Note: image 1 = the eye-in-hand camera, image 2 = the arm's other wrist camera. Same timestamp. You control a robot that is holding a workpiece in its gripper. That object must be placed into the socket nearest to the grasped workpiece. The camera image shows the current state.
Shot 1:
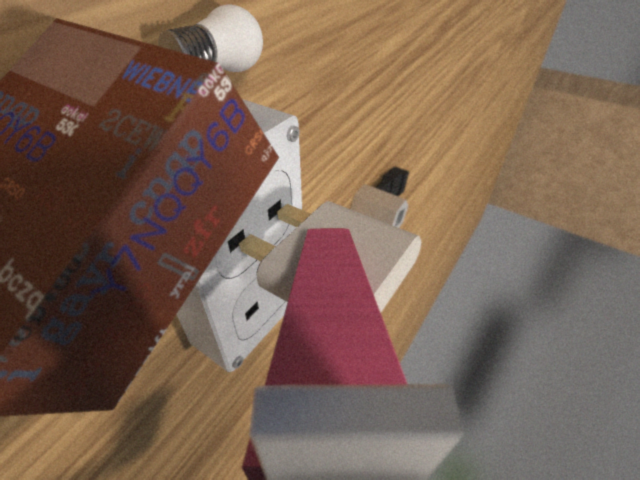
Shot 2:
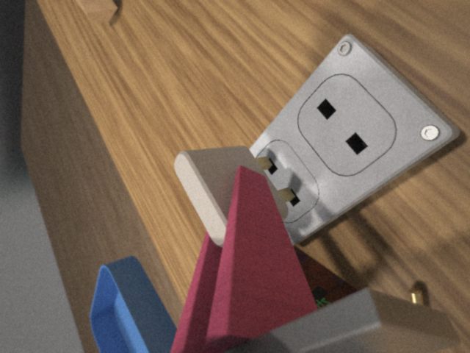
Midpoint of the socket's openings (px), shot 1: (256, 224)
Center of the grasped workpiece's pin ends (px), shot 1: (264, 225)
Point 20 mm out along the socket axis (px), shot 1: (297, 245)
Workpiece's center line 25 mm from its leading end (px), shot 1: (316, 250)
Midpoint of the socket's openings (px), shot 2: (281, 181)
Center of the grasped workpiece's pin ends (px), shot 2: (278, 177)
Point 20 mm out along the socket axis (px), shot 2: (258, 186)
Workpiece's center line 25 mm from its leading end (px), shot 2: (248, 185)
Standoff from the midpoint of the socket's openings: 2 mm
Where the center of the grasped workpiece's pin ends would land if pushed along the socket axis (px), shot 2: (280, 177)
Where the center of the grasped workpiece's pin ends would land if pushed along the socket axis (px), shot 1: (260, 224)
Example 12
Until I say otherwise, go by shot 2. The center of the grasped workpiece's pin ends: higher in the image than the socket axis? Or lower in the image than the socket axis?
Higher
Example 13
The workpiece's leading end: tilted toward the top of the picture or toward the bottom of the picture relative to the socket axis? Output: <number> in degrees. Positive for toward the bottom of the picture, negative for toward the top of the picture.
-1
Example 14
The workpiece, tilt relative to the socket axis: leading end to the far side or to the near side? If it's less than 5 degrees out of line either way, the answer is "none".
none
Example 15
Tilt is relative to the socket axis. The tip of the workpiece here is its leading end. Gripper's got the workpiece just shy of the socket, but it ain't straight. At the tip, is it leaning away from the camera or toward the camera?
Toward
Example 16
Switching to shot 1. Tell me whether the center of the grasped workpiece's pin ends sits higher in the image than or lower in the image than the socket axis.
Higher
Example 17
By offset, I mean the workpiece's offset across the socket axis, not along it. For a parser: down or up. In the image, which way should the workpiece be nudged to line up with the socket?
down
